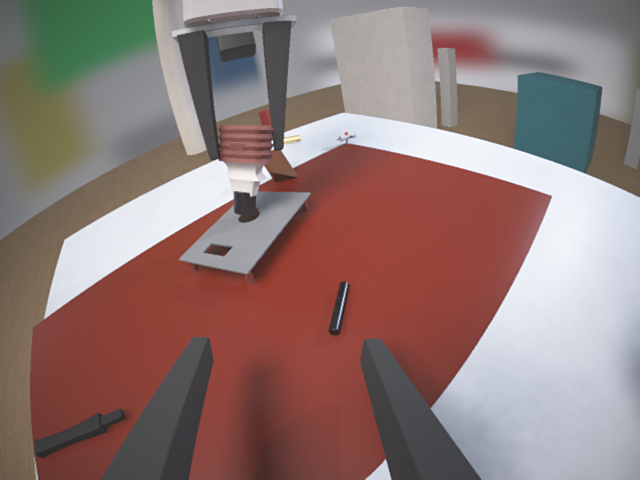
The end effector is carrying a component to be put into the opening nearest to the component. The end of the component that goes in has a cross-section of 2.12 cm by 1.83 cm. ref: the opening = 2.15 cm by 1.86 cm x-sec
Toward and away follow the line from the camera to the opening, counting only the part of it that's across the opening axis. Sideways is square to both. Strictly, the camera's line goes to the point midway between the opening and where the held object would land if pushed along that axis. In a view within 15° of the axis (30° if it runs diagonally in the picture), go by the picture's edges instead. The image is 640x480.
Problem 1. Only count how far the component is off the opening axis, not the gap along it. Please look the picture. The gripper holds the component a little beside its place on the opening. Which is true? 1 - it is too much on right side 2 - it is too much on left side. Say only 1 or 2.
2

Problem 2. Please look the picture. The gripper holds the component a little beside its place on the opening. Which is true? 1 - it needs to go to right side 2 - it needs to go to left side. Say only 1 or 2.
1

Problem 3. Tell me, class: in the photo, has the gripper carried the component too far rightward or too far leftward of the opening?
It has carried it too far leftward.

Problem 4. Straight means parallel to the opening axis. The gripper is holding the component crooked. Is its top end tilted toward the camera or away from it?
away

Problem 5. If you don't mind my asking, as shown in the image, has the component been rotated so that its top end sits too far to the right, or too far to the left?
Its top end sits 18.0° too far to the right.
